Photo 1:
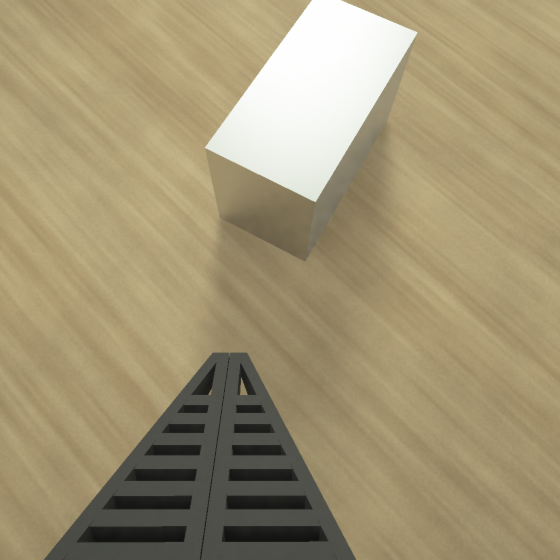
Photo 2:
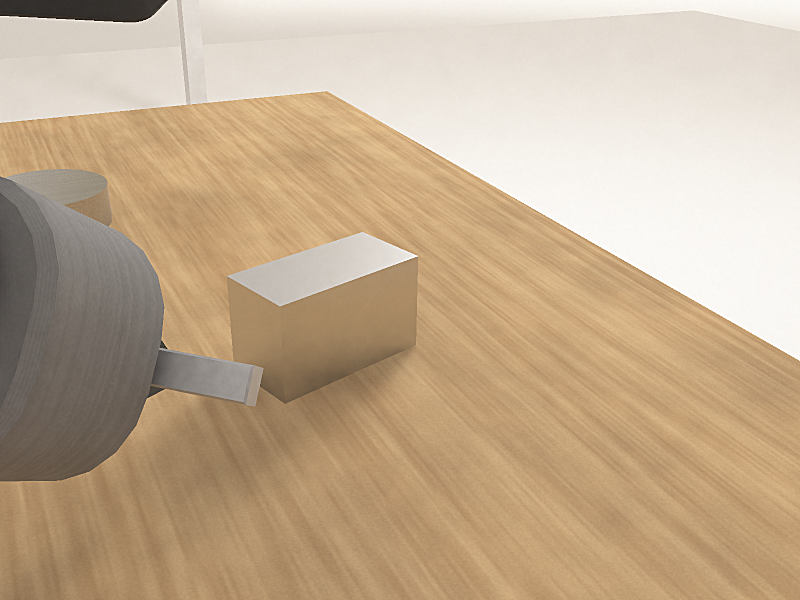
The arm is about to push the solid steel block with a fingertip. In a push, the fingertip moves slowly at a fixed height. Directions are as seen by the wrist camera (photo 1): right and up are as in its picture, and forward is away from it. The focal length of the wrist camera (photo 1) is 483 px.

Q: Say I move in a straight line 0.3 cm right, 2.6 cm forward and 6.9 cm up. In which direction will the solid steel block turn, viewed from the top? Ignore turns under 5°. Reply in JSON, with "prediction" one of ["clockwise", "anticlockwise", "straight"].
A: {"prediction": "clockwise"}

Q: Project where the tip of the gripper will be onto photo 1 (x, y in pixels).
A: (248, 110)

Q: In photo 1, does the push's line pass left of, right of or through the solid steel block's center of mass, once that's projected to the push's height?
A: Left of it
